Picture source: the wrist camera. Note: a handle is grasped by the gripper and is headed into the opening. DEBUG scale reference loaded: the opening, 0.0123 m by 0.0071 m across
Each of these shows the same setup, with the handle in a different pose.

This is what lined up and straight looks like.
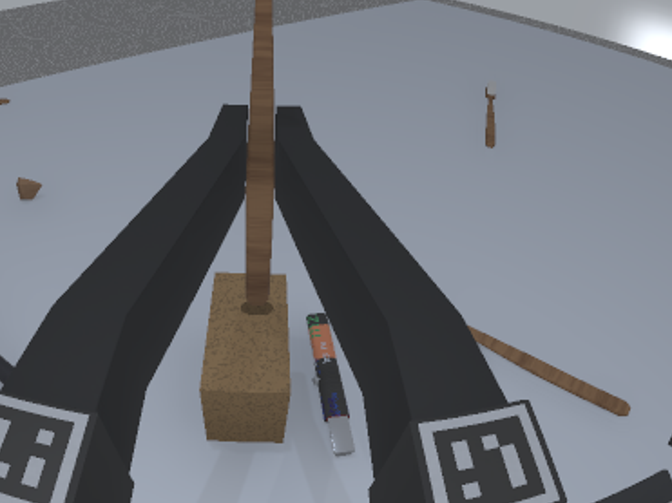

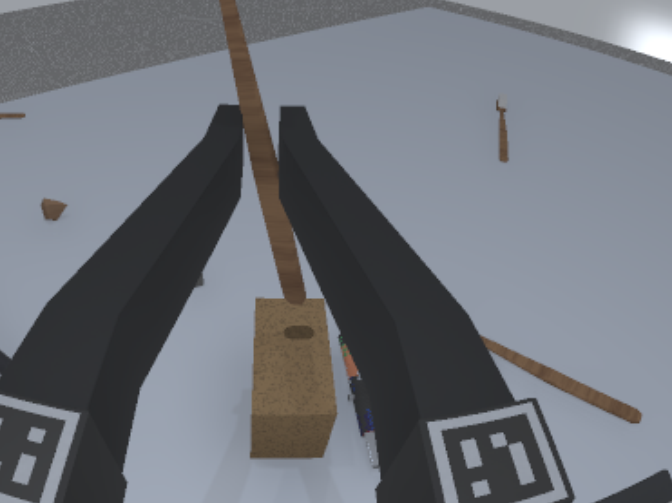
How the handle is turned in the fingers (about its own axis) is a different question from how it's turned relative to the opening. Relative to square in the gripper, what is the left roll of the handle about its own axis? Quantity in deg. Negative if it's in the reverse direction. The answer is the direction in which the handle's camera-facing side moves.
+19.3
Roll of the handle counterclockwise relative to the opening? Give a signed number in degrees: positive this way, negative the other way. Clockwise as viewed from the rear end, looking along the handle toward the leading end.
-19.3
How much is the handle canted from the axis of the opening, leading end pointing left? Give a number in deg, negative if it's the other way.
-12.3
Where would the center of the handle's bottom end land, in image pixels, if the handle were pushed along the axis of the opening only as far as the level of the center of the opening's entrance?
x=293, y=330

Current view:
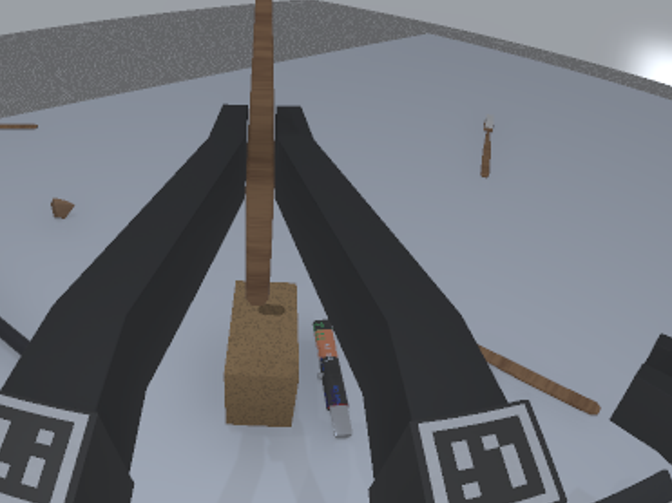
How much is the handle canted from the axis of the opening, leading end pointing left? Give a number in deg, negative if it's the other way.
-0.3
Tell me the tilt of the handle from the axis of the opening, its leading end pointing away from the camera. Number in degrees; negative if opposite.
+3.4
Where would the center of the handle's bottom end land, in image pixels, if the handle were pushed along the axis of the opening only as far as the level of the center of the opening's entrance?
x=255, y=348

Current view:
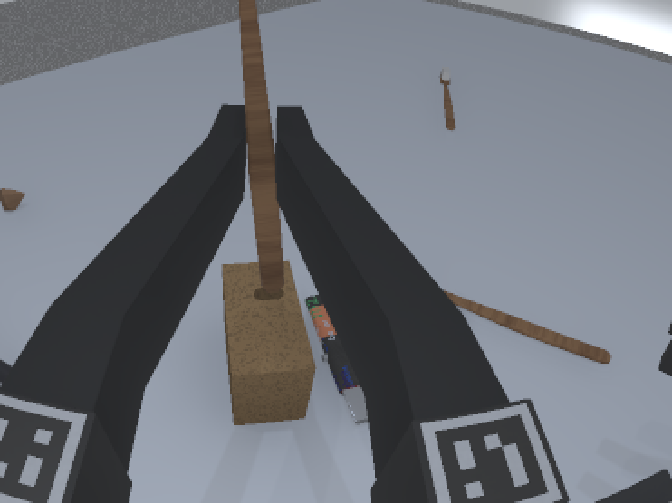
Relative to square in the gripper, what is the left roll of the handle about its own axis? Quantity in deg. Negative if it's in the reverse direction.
-6.6
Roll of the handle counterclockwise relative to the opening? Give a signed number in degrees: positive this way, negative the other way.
-1.3
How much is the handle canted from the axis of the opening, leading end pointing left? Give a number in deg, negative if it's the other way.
-5.0
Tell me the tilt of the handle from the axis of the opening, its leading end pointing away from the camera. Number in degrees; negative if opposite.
+5.6
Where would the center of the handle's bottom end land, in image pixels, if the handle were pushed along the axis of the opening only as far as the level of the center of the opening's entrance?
x=272, y=301

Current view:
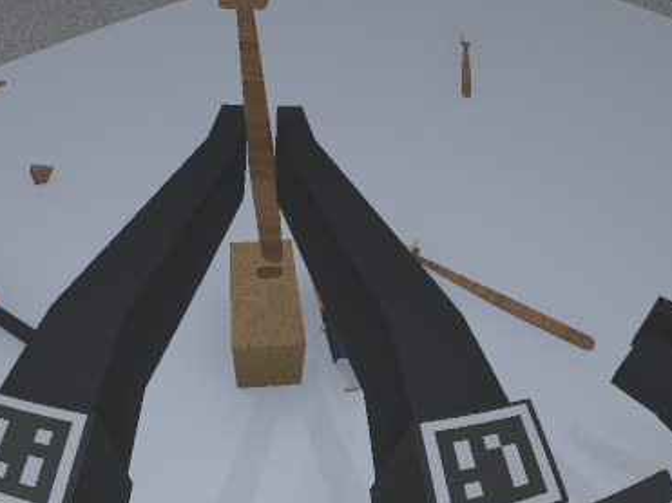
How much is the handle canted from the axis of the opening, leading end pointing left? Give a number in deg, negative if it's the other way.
-2.9
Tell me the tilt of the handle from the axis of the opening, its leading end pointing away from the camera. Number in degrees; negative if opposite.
+10.5
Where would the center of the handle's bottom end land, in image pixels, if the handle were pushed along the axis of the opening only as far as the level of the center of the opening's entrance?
x=272, y=284
